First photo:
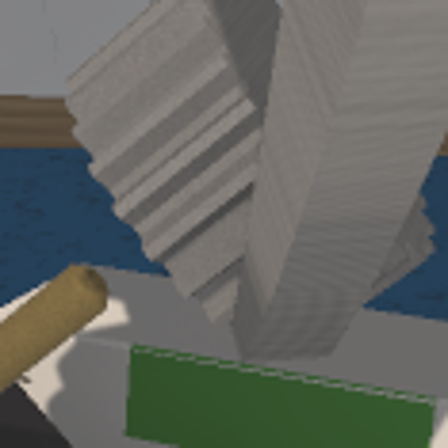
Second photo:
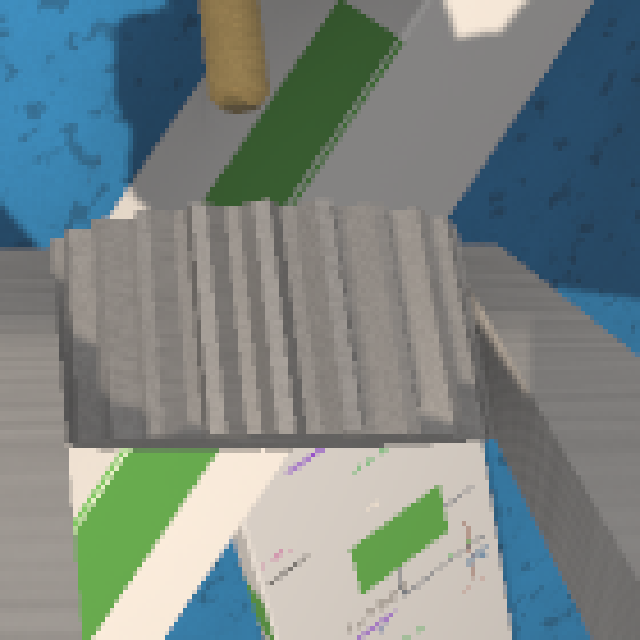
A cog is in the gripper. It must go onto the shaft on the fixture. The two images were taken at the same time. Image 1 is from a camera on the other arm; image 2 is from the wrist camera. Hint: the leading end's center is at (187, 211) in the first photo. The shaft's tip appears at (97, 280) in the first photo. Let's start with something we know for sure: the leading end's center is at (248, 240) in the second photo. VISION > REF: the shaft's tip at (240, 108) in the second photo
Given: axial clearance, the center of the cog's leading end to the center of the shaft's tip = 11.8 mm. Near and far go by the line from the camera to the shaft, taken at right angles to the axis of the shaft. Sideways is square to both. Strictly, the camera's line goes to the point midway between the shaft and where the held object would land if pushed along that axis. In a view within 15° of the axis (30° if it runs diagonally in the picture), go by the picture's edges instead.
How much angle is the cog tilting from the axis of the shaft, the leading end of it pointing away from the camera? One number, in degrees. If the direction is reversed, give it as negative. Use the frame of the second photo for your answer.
0
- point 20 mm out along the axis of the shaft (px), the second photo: (265, 341)
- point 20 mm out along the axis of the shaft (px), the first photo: (253, 156)
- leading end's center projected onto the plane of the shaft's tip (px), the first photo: (97, 283)
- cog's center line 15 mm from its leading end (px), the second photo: (268, 431)
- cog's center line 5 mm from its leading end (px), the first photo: (227, 179)
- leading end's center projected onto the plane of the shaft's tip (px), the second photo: (234, 108)
